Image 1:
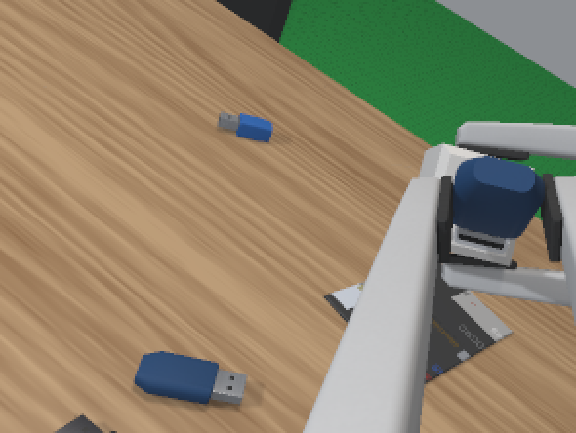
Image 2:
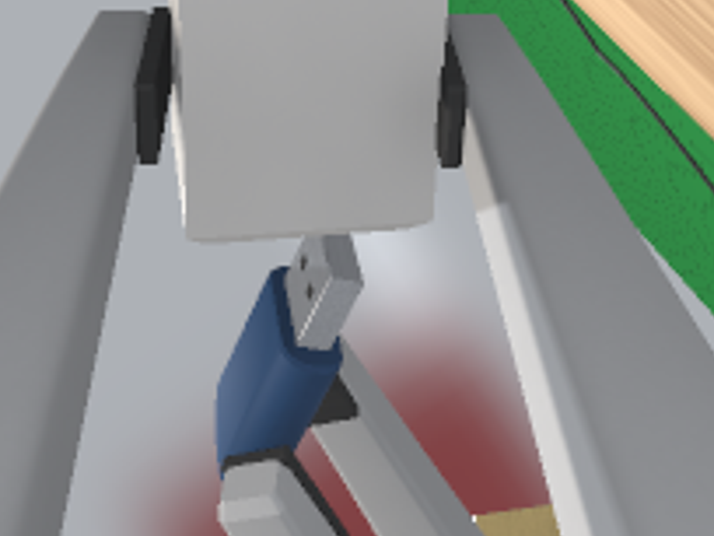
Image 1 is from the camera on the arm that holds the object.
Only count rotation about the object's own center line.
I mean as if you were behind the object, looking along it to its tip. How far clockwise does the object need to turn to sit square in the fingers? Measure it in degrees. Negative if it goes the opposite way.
-13

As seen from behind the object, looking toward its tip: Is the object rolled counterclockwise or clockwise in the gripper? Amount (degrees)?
clockwise, 13 degrees

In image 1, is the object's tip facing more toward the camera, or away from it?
away
